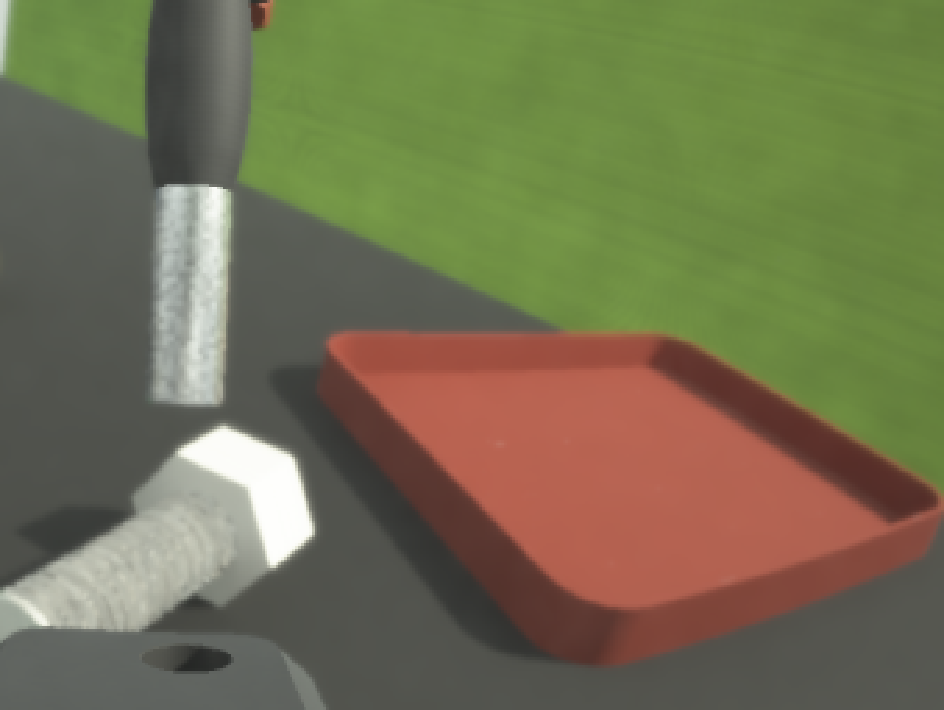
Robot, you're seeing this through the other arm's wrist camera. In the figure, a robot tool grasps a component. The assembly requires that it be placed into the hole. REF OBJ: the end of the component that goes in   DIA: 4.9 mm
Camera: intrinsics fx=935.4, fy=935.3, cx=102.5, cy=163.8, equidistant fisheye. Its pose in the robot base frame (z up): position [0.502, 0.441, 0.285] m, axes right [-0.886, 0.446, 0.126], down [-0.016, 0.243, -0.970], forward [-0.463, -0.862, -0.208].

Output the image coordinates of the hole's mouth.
(186, 657)

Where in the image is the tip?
(182, 403)

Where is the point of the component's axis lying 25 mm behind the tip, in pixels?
(200, 21)

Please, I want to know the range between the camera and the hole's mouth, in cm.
6.1 cm

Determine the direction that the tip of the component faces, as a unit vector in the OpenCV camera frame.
[-0.06, 0.97, -0.22]

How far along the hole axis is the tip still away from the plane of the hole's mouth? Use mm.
16.2 mm

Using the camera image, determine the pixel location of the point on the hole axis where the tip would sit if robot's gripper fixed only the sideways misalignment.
(198, 404)

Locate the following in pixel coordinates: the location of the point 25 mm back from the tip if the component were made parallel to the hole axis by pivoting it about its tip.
(192, 17)

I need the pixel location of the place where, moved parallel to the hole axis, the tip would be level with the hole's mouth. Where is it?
(170, 651)

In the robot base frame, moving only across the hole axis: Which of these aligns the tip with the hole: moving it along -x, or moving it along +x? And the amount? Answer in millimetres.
-x, 0.3 mm

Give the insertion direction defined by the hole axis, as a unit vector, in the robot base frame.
[0.11, 0.38, -0.92]

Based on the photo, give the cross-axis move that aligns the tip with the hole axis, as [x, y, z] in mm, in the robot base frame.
[-0.3, 1.3, 0.5]

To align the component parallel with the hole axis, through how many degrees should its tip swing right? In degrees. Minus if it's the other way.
1

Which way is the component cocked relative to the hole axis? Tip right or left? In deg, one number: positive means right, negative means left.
-1

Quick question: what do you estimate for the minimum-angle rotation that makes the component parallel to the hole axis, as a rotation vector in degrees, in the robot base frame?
[-1, 2, 1]

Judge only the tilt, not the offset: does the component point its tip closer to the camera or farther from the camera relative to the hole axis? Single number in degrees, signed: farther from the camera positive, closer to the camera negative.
-2

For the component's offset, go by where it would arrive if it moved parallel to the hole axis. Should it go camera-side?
Yes.

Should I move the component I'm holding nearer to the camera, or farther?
I should move it nearer.
